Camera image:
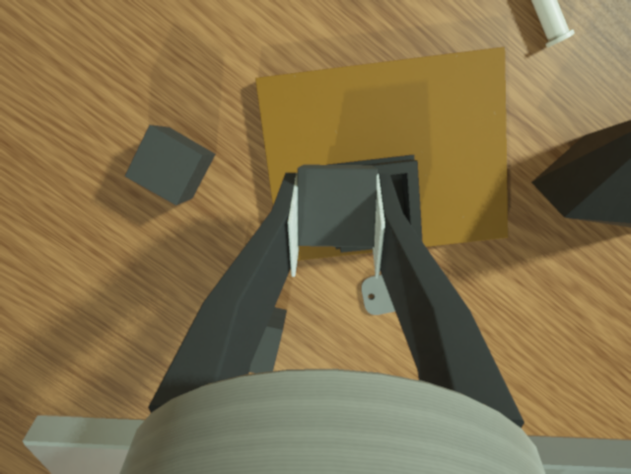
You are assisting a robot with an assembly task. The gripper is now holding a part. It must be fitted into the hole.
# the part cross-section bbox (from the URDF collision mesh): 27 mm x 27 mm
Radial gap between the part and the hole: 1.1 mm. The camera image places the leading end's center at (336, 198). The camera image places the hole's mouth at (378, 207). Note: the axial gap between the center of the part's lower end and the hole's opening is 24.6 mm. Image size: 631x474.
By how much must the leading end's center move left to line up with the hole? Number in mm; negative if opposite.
-20.5
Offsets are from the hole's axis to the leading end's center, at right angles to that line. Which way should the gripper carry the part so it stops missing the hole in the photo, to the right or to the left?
It should carry it to the right.
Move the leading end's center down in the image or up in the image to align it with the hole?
Down
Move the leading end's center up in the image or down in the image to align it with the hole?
Down
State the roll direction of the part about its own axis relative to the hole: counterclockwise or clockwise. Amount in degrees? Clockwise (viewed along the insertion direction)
7.1 degrees clockwise
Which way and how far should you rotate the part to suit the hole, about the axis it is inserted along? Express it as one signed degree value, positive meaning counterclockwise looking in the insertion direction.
+7.1°
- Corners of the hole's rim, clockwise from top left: (344, 180), (407, 172), (411, 234), (350, 241)
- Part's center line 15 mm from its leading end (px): (336, 203)
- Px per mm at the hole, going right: 2.1
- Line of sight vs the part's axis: 7.0 degrees
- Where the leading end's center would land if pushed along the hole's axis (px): (334, 192)
